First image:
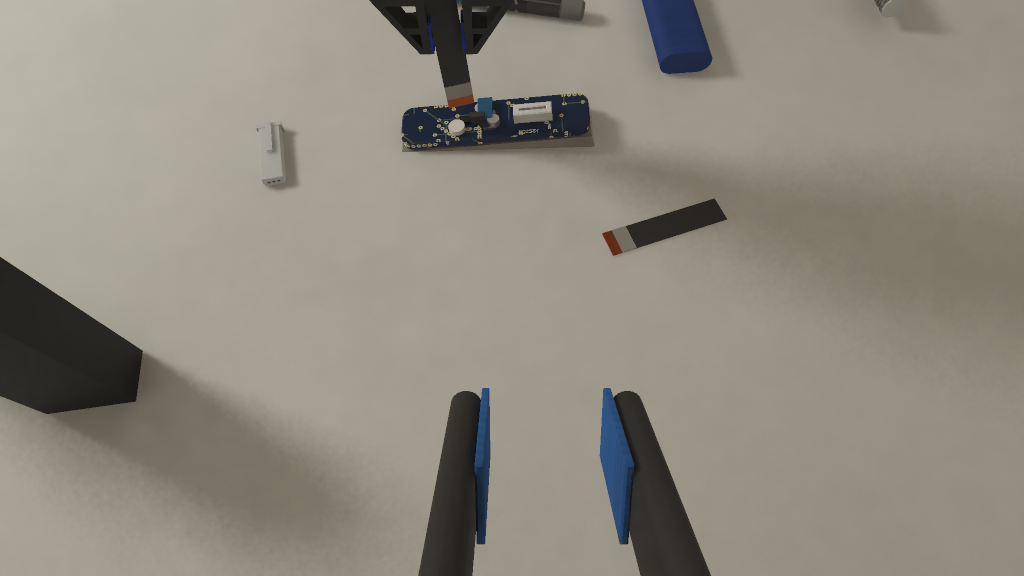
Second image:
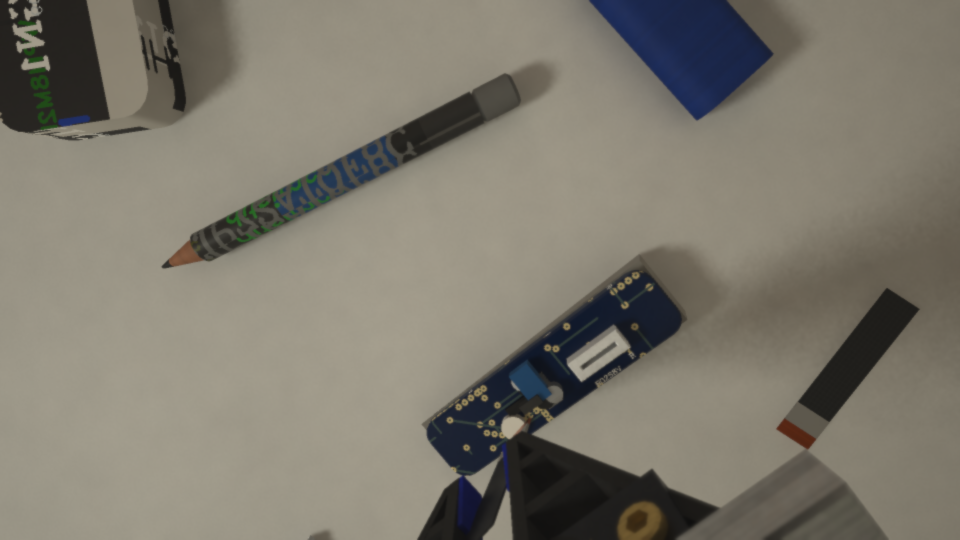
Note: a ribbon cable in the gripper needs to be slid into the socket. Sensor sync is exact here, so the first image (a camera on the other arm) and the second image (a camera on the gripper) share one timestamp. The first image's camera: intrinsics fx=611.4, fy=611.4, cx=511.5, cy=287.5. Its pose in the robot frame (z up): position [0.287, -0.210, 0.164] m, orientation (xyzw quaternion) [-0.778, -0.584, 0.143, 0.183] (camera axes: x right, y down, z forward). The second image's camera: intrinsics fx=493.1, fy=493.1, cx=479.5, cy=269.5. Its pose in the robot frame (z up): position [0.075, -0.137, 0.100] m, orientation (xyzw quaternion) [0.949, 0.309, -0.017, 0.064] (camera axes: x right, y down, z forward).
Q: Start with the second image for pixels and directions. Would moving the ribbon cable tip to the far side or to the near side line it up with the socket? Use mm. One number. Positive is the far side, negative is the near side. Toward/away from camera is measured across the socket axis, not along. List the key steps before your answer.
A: The second image: tip at x=517, y=432, socket at x=598, y=356
The first image: tip at x=461, y=105, socket at x=532, y=107
Let g be the gap along the axis, d the offset away from the second image's camera, and s the offset to the right in the second image
s ≈ -22.1 mm
In the second image it looks 13.8 mm out along the axis: 0.34 g + 0.91 d + 0.23 s = 13.8
In the first image it looks 4.0 mm out along the axis: 0.68 g - 0.58 d - 0.44 s = 4.0
Solving: g = 7.0 mm, d = 18.1 mm
Answer: -18.1
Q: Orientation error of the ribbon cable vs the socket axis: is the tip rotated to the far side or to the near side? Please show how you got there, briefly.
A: Tip at x=517, y=432
30 mm back along its center line: x=495, y=488
If it were straight, that would be at x=508, y=504
The difference has a component of 15.1 px to the near side
At about 4.51 px/mm, that's 15.1 / 4.51 = 3.3 mm
Its back end leans asin(3.3 / 30) = 6° that way, so its tip points to the far side
Answer: Far side
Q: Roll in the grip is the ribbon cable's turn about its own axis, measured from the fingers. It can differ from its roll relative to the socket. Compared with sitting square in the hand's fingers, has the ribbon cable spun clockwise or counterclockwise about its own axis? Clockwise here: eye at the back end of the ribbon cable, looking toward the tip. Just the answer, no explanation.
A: Counterclockwise
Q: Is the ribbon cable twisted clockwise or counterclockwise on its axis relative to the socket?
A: Counterclockwise
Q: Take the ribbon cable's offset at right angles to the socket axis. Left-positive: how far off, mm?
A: 22.1 mm
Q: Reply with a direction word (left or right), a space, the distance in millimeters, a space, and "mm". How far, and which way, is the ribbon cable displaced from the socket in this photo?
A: left 22.1 mm
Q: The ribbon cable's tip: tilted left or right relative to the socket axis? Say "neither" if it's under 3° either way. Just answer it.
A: Right
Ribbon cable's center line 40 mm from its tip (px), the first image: x=443, y=13
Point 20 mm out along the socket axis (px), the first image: x=529, y=71
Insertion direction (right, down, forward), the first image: [0.09, 0.45, 0.89]
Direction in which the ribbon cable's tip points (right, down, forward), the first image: [0.09, 0.57, 0.82]
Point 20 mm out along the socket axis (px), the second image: x=607, y=386
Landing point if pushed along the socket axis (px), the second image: x=519, y=420
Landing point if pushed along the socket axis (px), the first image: x=464, y=116
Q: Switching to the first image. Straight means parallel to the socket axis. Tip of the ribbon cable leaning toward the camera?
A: Yes
